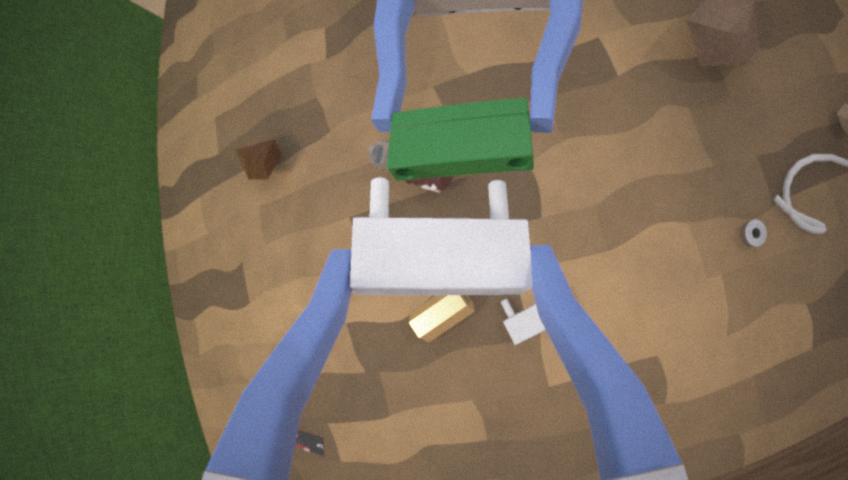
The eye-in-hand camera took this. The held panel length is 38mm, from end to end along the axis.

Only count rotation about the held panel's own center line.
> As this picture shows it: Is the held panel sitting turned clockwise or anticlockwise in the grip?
clockwise

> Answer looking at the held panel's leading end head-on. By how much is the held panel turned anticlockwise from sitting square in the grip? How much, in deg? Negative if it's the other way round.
6

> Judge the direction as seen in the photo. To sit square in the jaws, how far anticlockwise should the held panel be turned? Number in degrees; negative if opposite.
6

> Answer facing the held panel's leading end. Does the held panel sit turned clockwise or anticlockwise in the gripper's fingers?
anticlockwise
